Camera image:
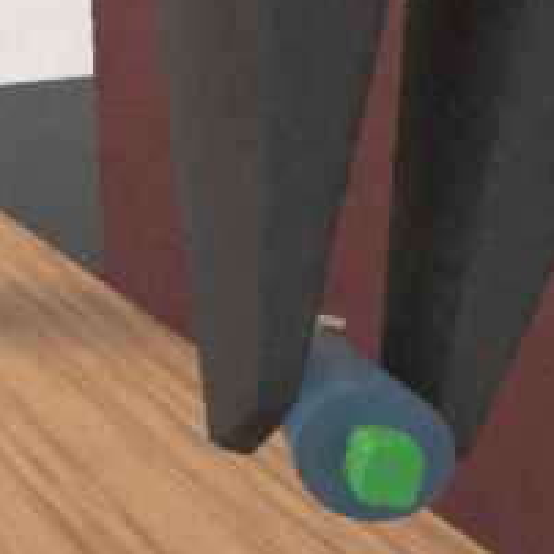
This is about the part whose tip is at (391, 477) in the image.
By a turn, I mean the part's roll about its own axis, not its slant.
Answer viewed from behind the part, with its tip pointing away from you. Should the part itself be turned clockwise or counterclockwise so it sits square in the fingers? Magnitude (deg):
7.6 degrees counterclockwise
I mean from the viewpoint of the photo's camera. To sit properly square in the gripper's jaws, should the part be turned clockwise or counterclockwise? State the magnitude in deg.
7.6 degrees clockwise
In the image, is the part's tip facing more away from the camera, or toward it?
Toward
